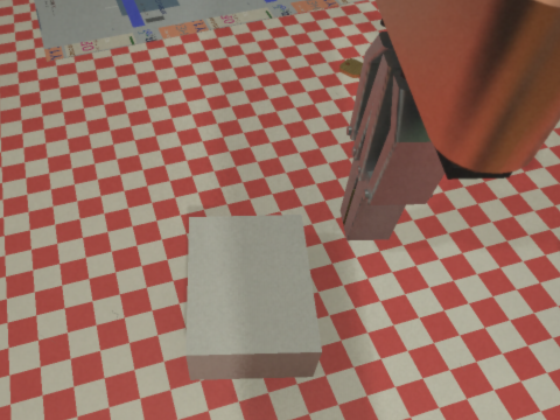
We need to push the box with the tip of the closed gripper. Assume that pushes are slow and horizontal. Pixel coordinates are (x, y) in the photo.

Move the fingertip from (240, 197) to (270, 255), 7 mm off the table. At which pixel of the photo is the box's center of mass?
(248, 293)

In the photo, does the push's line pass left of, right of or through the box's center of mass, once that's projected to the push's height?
Right of it

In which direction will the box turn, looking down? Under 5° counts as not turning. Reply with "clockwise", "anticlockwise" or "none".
clockwise
